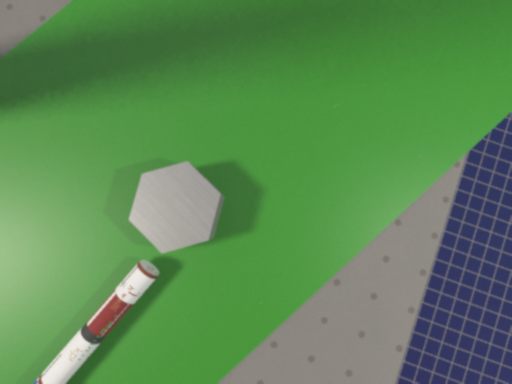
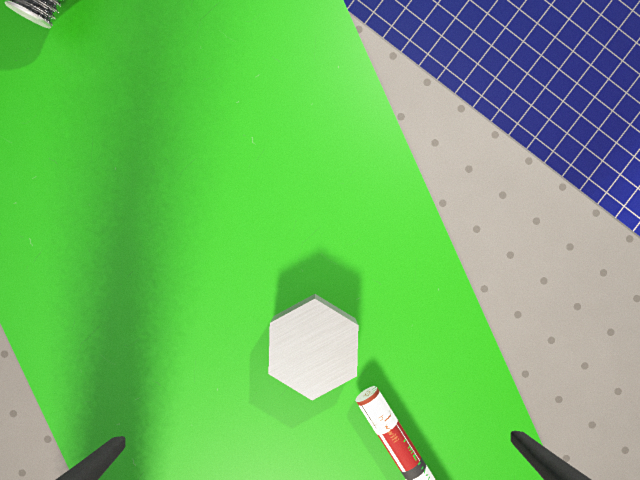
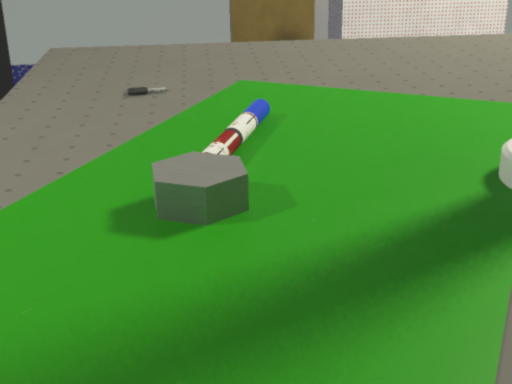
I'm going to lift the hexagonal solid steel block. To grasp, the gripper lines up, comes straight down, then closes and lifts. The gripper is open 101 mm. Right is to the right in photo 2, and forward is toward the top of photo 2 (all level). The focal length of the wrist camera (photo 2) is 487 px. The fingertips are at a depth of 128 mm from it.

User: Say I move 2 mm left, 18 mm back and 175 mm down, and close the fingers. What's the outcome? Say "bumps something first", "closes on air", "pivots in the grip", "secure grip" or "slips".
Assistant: secure grip

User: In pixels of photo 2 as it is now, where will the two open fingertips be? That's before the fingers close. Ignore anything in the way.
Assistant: [232, 349] and [395, 347]
